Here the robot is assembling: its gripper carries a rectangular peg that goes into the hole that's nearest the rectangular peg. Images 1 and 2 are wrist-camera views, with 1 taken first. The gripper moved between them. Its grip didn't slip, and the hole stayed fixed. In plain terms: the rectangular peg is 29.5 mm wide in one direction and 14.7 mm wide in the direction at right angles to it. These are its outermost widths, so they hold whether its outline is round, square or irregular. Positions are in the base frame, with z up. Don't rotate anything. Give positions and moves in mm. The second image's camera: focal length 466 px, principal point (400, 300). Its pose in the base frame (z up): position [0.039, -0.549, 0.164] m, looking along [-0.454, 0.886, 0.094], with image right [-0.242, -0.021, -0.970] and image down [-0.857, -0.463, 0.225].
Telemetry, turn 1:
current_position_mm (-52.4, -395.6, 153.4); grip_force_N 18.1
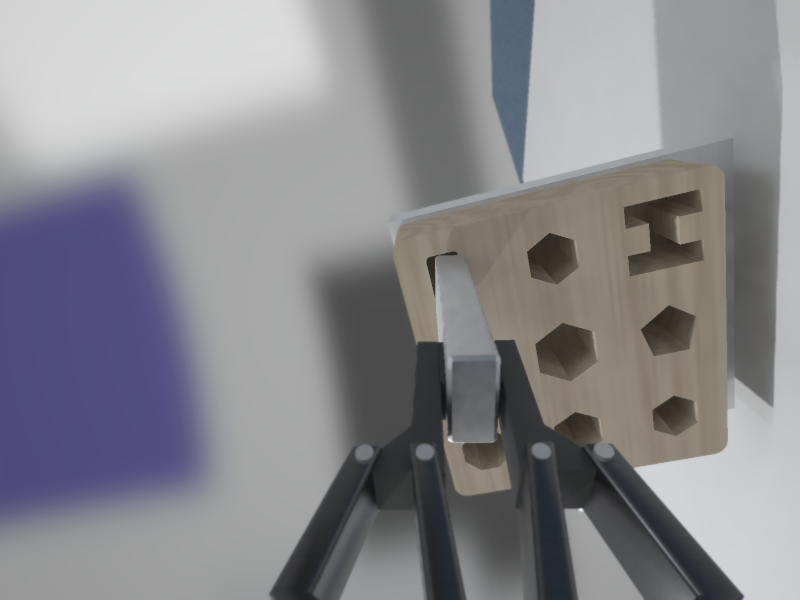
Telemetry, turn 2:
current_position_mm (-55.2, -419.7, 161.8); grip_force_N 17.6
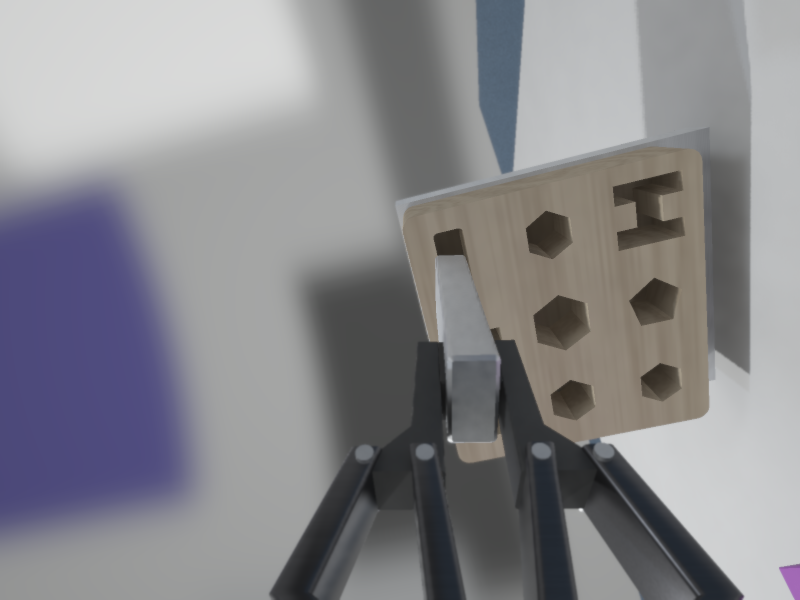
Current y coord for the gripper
-419.7 mm
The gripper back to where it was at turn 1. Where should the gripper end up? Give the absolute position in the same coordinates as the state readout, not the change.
(-52.4, -395.6, 153.4)
